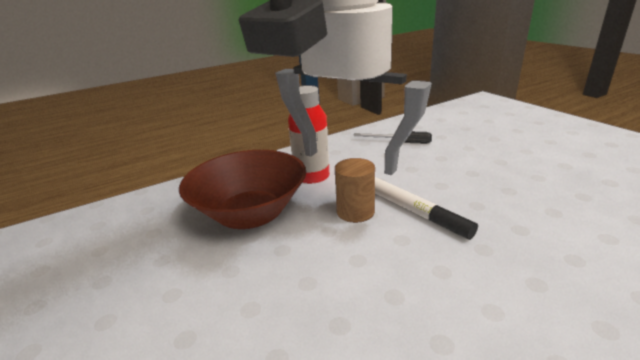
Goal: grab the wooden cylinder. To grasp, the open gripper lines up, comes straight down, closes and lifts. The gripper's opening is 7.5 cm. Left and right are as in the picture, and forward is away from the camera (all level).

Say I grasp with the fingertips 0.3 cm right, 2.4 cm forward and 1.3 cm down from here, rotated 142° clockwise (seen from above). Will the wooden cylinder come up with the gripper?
No
